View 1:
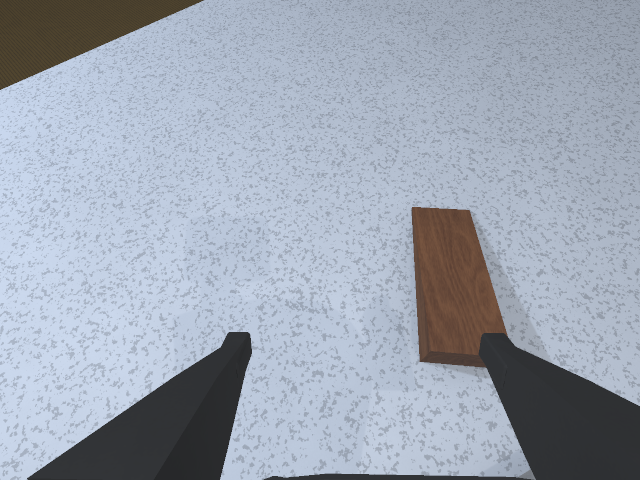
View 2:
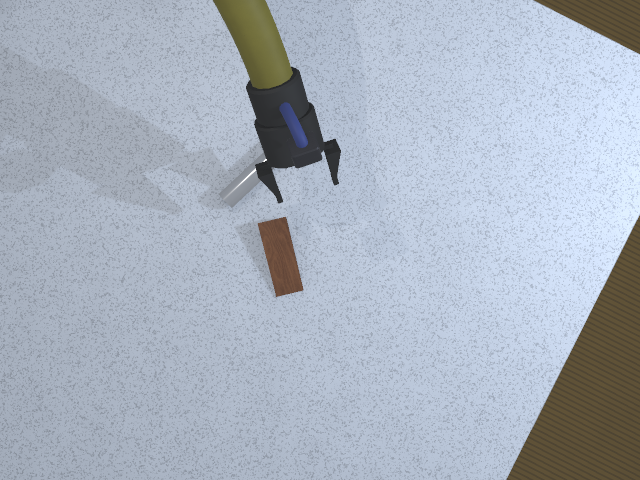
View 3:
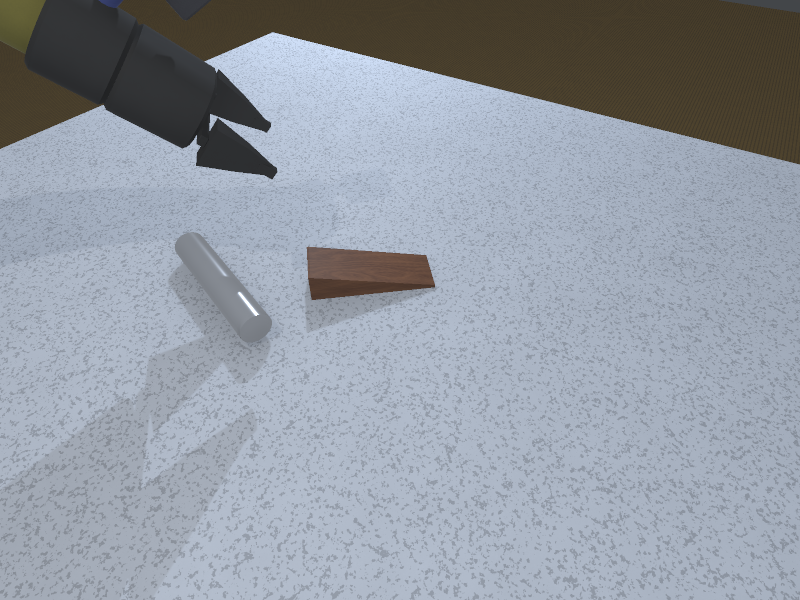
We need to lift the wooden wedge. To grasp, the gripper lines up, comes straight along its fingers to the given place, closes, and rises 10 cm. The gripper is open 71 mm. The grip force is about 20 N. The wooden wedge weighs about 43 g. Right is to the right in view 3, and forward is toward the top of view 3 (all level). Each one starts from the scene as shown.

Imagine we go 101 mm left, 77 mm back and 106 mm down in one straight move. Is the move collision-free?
No.

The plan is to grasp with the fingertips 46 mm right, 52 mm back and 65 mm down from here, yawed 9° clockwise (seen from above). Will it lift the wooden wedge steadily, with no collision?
No.

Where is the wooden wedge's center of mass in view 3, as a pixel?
[354, 272]
